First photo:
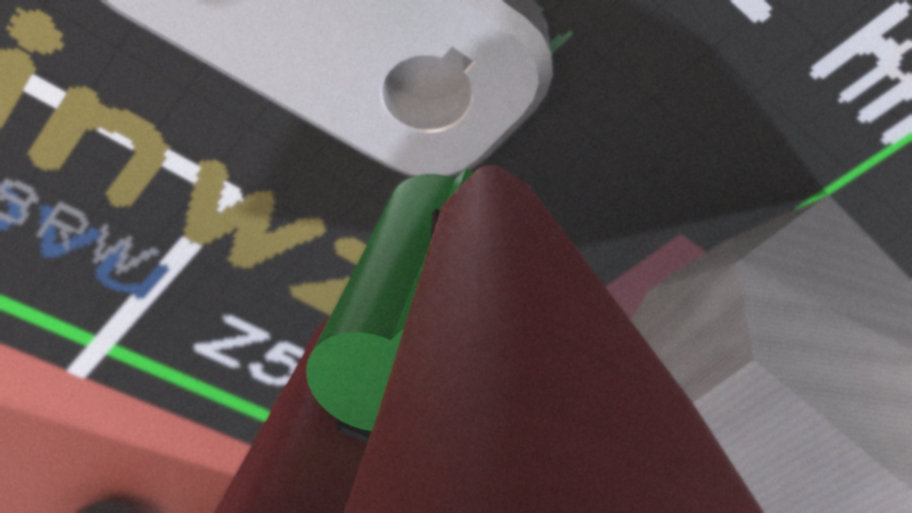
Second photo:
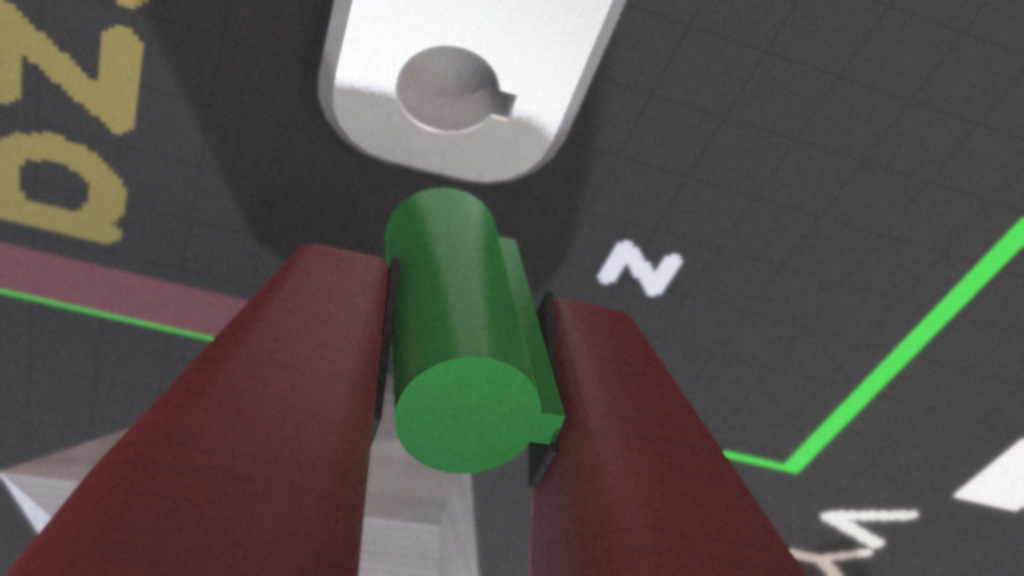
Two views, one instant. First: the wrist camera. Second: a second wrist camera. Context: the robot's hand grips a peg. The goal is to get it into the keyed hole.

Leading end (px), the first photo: (436, 217)
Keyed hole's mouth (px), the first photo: (426, 95)
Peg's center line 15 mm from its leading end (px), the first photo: (401, 303)
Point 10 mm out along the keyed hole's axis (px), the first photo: (424, 148)
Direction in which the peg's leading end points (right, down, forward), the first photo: [0.19, -0.54, 0.82]
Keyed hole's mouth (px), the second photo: (448, 91)
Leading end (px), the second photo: (441, 238)
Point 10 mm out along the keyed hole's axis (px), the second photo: (443, 150)
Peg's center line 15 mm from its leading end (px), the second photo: (455, 330)
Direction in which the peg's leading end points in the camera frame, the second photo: [-0.13, -0.51, 0.85]
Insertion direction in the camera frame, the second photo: [0.00, -0.71, 0.70]
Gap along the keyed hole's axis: 21 mm
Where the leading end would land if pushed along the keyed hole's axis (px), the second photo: (451, 103)
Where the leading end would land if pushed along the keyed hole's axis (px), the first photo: (439, 96)

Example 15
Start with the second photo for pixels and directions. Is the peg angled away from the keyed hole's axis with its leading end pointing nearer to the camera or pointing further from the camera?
Further

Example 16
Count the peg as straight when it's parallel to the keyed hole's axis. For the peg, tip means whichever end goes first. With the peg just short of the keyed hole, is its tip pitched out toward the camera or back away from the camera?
Back away from the camera

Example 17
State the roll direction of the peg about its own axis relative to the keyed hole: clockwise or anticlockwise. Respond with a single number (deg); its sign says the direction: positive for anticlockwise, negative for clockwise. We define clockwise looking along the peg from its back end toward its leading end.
0

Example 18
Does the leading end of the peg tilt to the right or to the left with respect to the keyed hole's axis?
Left

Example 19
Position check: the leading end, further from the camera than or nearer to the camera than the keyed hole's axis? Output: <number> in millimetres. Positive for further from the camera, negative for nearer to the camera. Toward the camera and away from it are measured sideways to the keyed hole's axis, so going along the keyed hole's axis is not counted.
1

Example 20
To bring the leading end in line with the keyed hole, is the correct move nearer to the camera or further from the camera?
Nearer
